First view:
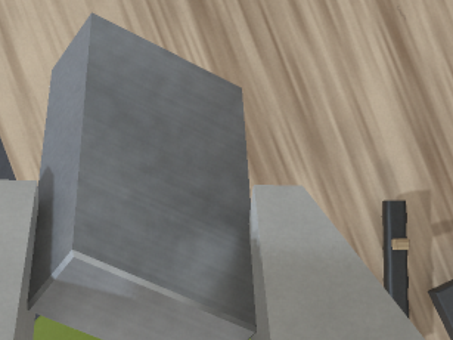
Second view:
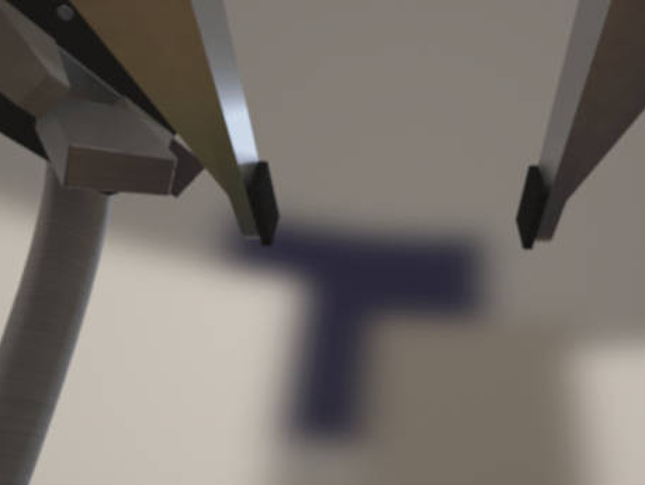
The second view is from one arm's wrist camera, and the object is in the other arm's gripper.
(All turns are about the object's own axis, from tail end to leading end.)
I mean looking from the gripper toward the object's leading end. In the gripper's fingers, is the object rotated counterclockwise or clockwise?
Clockwise

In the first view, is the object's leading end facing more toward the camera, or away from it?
Away

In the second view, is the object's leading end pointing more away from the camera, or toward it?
Toward
